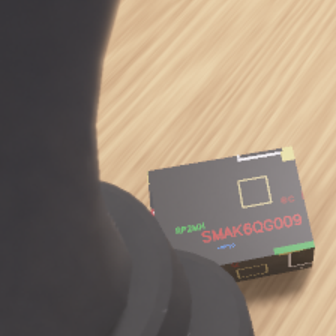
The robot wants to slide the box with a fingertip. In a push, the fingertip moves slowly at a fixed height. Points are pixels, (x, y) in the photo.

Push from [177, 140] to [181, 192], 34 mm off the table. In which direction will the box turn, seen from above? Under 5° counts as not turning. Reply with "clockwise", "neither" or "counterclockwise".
counterclockwise
